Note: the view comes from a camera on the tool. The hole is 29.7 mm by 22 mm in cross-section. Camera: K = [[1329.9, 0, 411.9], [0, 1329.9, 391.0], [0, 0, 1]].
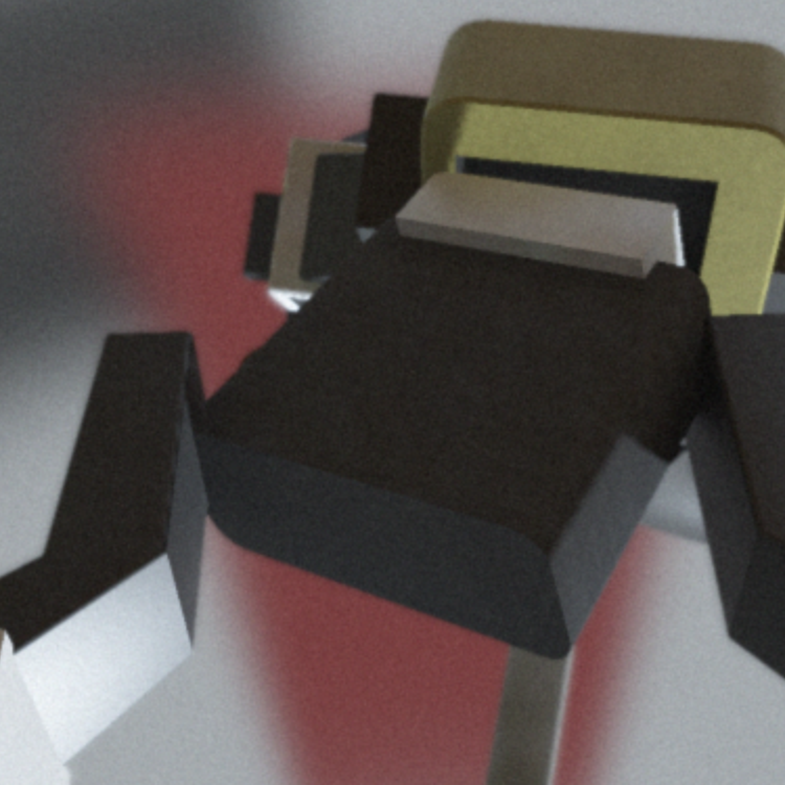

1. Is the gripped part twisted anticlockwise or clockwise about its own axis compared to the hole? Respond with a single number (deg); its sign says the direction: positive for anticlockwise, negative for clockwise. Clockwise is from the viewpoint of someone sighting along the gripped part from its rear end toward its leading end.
14
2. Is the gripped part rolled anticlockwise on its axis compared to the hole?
Yes
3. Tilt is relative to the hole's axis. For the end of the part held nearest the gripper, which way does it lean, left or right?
left
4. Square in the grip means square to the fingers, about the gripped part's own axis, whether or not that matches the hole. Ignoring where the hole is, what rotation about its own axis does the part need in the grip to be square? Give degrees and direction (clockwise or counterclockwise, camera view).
14° clockwise
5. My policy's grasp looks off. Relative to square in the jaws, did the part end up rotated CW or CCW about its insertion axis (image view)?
CCW
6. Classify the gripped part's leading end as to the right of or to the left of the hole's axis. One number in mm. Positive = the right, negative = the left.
-0.5
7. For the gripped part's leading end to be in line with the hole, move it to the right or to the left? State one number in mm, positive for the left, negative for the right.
-0.5
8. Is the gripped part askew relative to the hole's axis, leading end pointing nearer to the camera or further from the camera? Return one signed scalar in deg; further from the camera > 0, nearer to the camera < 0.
-2
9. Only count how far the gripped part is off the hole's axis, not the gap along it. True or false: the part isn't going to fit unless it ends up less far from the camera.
False
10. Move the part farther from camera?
Yes
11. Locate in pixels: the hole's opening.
x=578, y=241
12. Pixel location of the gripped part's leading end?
x=570, y=262
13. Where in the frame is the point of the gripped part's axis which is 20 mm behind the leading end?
x=483, y=377
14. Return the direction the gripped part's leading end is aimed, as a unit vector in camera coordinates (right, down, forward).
[0.52, -0.65, 0.55]
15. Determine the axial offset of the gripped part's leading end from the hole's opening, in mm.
8.0
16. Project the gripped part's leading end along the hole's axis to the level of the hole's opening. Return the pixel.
x=577, y=216
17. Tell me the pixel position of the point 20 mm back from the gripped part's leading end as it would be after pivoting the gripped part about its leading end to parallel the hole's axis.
x=550, y=392
